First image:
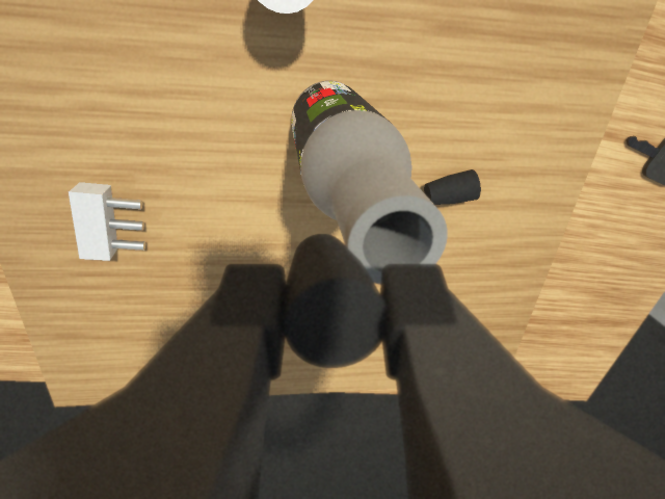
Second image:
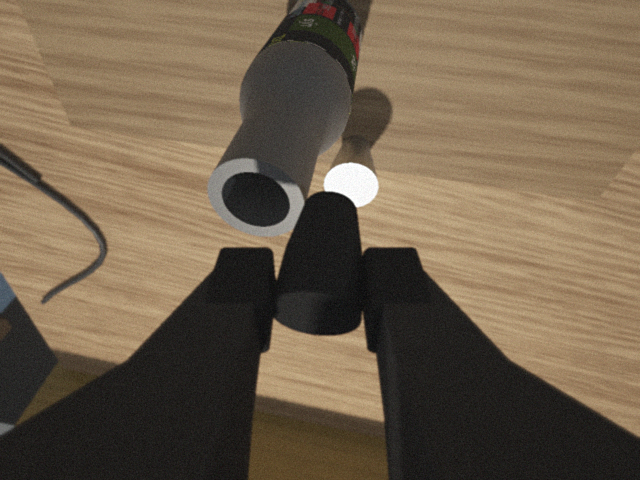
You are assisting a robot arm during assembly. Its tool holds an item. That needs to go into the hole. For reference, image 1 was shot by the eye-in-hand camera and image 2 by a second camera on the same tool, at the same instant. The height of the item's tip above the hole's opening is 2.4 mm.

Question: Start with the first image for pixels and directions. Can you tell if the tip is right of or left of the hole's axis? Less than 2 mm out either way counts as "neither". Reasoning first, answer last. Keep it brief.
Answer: Tip at [321, 259], hole at [398, 243]
Gap along the axis ≈ 2.4 mm
Pushed straight in, it lands at [319, 253]
Its miss has a component of 76.8 px left
Scale that way ≈ 4.4 px/mm
Offset = 76.8 / 4.4 = 17.5 mm
Answer: left

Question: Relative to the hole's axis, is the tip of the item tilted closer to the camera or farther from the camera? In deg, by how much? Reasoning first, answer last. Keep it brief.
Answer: Tip at [321, 259]
20 mm back along its center line: [332, 305]
If it were straight, that would be at [333, 316]
The difference has a component of 10.7 px closer to the camera
At about 4.47 px/mm, that's 10.7 / 4.47 = 2.4 mm
Its rear end leans asin(2.4 / 20) = 7° that way, so its tip points farther from the camera
Answer: farther, 7°

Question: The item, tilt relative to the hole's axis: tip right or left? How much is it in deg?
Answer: left, 2°

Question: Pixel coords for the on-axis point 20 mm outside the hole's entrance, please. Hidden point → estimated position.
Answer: [427, 294]

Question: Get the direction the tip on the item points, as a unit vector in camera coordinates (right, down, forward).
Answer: [-0.13, -0.38, 0.92]

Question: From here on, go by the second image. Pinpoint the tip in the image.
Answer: [330, 209]

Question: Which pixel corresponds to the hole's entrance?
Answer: [255, 201]

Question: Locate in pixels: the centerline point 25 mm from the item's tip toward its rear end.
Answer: [315, 309]

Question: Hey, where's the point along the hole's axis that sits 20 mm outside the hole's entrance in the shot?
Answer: [230, 263]

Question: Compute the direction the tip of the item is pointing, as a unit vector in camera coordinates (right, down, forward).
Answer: [0.13, -0.77, 0.62]

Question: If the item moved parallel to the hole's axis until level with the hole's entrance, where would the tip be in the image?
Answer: [331, 203]

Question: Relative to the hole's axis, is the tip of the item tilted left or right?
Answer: left

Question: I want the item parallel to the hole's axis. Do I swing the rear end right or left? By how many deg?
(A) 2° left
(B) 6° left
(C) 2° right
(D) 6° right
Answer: A
